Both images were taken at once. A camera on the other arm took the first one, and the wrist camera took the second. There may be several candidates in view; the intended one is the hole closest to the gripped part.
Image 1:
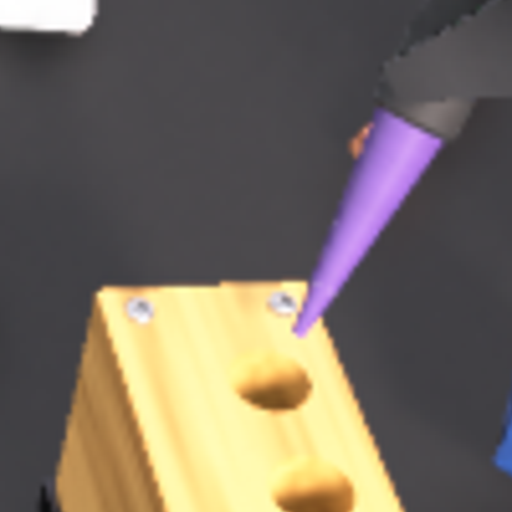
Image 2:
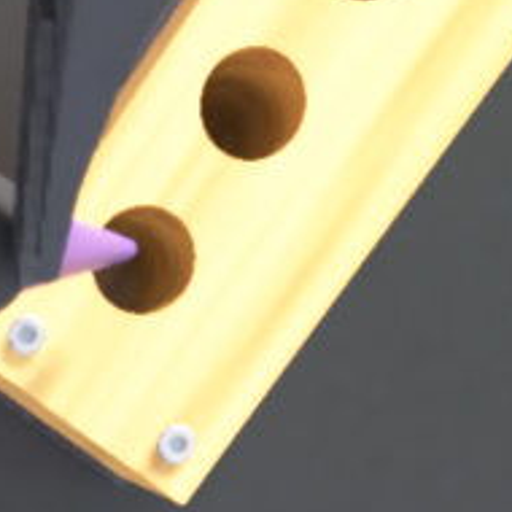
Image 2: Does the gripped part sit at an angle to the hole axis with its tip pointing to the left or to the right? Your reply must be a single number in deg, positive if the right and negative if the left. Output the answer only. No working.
34

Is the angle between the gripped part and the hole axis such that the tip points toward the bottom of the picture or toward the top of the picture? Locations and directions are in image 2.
Up

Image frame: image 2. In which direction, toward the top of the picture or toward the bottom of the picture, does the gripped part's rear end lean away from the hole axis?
Down

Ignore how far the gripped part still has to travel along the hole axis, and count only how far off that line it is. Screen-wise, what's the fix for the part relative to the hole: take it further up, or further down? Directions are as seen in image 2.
Take it further down on the screen.

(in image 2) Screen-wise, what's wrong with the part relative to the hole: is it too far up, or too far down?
It's too far up on the screen.
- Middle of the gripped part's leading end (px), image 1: [297, 335]
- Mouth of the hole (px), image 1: [269, 380]
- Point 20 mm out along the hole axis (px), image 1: [297, 282]
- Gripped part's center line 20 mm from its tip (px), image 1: [360, 216]
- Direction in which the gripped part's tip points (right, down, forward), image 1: [-0.45, 0.88, 0.14]
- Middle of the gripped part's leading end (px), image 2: [127, 249]
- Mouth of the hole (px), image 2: [143, 260]
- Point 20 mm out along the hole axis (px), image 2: [180, 246]
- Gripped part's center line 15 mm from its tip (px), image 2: [71, 248]
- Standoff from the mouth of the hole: 7.8 mm
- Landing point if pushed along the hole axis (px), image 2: [115, 254]
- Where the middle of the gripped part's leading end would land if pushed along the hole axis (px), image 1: [286, 372]

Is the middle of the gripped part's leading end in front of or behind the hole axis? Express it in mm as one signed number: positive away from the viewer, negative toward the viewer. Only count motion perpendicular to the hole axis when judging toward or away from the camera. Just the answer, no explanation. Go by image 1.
2.8

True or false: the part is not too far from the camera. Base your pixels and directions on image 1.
False
